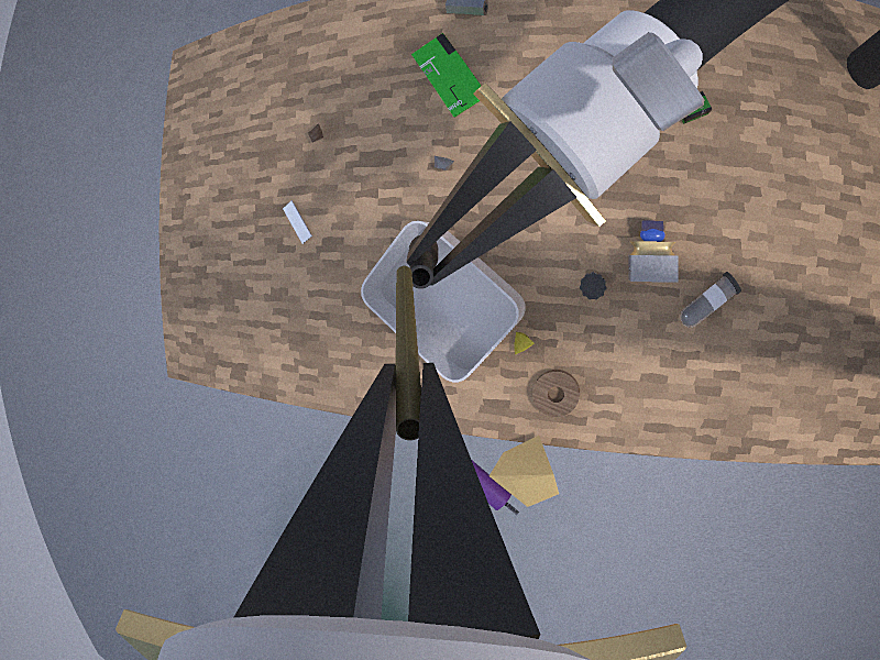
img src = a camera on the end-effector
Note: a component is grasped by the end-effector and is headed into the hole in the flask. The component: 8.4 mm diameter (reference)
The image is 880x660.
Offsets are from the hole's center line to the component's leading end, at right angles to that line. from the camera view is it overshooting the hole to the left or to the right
to the left
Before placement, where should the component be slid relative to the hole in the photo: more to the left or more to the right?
It should be slid more to the right.
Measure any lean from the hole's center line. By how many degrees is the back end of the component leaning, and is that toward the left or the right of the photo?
5°, toward the right.
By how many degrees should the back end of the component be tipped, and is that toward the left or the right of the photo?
5°, toward the left.
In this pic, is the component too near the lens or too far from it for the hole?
Too near
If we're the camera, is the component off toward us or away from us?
toward us
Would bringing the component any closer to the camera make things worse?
Yes
